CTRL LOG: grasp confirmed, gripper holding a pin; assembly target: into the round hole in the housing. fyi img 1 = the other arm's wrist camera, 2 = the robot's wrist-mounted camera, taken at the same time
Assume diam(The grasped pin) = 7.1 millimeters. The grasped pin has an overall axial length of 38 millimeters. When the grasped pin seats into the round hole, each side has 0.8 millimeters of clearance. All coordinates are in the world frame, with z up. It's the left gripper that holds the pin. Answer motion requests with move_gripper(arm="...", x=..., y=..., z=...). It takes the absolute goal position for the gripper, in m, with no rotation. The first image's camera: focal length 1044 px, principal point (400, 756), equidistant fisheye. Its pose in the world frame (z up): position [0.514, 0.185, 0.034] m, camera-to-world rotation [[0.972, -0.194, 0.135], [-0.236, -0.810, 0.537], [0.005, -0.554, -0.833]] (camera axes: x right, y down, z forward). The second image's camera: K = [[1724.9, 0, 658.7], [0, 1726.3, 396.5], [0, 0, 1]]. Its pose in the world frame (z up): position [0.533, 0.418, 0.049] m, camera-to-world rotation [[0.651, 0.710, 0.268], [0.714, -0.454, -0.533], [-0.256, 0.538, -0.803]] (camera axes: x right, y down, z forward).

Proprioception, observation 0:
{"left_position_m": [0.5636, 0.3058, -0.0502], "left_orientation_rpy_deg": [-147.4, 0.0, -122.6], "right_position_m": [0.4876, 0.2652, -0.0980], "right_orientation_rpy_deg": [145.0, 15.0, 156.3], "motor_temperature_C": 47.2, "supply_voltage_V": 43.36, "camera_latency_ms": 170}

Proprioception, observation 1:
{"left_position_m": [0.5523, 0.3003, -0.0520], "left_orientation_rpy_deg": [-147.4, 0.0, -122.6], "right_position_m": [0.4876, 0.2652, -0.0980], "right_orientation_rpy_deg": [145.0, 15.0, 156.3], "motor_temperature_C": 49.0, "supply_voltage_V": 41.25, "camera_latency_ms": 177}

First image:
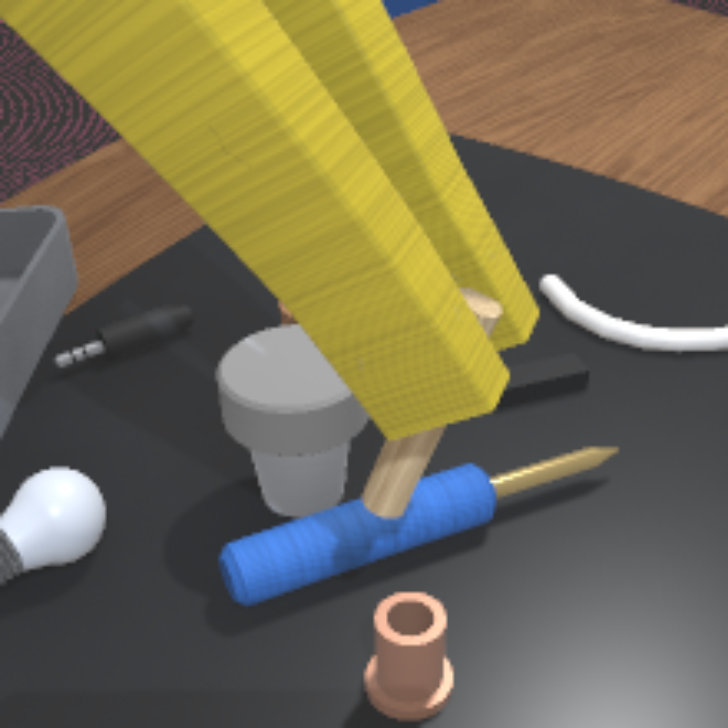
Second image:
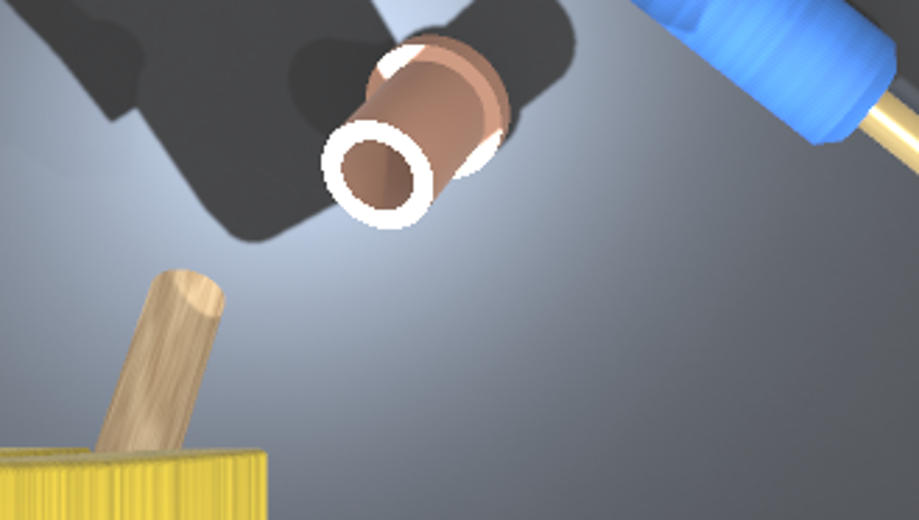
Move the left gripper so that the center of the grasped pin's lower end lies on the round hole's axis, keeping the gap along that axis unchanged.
move_gripper(arm="left", x=0.5578, y=0.3032, z=-0.0520)

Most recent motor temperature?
49.0 C
